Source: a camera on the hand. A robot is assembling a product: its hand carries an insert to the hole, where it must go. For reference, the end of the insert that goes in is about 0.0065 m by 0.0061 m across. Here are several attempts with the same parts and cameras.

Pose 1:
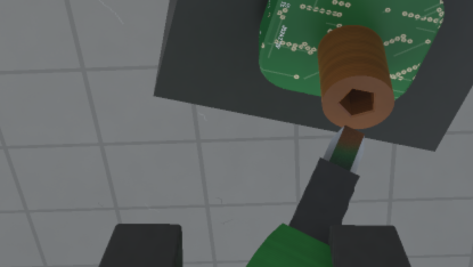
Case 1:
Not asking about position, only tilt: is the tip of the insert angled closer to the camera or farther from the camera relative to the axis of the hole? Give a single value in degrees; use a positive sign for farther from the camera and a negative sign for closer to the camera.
+12.7

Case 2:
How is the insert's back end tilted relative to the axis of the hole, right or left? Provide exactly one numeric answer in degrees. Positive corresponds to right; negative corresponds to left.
-17.5

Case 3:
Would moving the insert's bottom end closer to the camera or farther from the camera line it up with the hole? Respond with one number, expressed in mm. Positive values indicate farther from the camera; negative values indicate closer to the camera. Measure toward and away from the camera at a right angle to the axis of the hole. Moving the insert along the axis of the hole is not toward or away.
-1

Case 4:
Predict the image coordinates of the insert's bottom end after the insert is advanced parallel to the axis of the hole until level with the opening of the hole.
(346,107)

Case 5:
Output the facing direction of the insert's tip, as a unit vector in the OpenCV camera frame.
[0.34, -0.42, 0.84]

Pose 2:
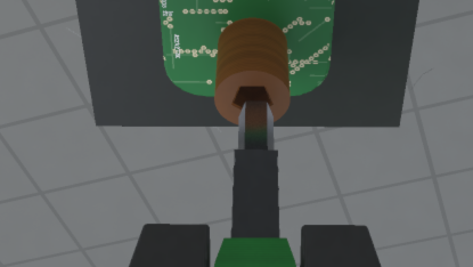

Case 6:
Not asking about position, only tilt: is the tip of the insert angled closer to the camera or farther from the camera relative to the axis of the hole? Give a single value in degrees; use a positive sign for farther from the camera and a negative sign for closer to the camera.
+0.5

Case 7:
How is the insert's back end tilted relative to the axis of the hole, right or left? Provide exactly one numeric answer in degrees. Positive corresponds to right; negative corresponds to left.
-0.3

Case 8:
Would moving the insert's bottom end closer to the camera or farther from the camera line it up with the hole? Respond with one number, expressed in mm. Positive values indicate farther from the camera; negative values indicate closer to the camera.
-1

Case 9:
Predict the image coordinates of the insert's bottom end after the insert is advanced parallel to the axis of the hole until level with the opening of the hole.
(256,104)

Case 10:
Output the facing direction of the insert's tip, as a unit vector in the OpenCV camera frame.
[0.00, -0.58, 0.81]
